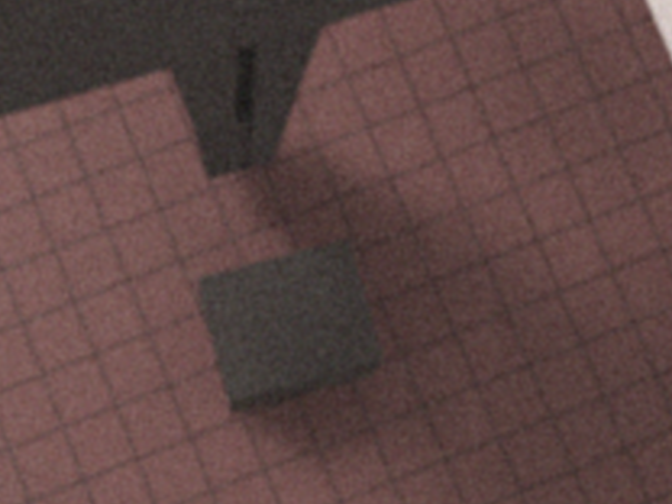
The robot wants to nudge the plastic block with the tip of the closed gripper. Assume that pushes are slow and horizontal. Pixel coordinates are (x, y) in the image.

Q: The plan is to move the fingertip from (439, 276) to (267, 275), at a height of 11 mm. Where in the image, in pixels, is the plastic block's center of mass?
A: (288, 328)

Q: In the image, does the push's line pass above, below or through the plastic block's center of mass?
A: Above it

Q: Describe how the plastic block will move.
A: It slides, and turns counterclockwise by about 30° (seen from above).
